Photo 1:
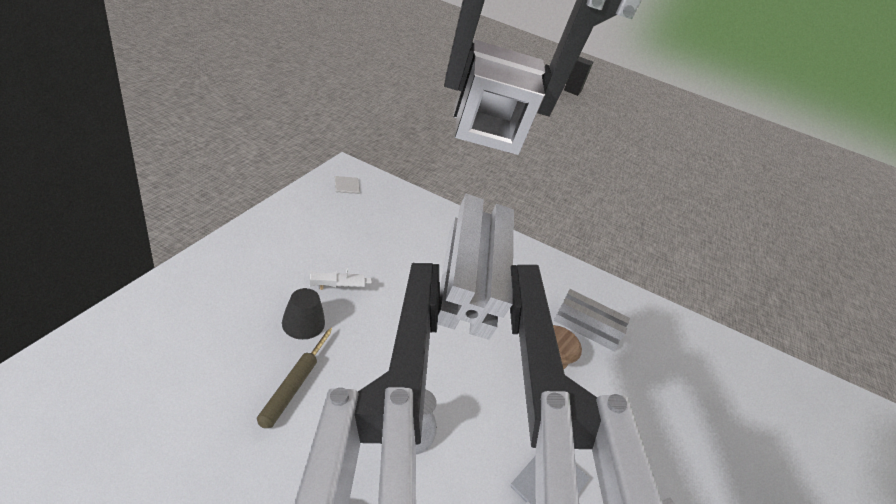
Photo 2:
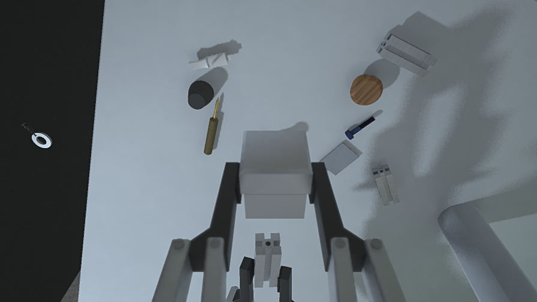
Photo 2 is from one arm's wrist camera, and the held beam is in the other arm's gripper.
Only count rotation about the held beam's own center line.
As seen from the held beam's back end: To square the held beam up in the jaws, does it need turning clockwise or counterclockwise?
Counterclockwise
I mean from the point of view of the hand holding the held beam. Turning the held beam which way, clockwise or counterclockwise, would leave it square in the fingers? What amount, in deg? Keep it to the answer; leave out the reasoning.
Counterclockwise, 19 degrees
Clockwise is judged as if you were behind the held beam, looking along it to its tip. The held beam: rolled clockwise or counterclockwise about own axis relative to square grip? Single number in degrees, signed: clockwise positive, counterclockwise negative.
19
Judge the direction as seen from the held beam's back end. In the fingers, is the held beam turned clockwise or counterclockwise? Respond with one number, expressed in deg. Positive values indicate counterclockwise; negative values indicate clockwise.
-19
